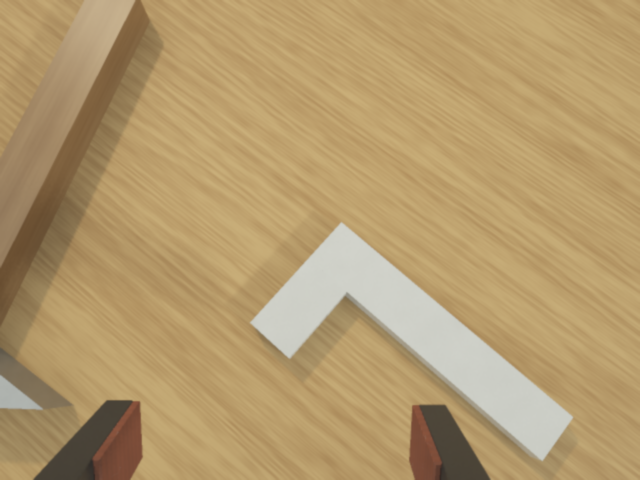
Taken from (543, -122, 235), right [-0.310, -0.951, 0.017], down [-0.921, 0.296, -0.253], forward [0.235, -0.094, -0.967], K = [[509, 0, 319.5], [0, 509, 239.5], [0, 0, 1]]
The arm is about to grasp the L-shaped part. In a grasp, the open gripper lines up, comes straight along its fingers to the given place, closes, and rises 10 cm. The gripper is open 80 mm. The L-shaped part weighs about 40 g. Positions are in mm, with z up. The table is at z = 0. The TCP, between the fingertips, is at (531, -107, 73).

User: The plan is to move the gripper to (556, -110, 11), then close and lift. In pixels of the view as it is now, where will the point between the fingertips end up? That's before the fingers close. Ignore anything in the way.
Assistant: (276, 353)

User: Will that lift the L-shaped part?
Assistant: No

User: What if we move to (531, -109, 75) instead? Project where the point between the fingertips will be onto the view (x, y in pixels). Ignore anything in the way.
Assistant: (284, 428)

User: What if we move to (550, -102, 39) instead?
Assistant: (254, 372)

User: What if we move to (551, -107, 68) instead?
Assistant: (259, 364)

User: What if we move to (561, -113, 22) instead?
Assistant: (276, 337)

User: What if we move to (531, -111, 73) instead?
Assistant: (291, 425)

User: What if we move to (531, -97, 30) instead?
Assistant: (258, 427)

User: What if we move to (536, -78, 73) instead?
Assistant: (177, 443)
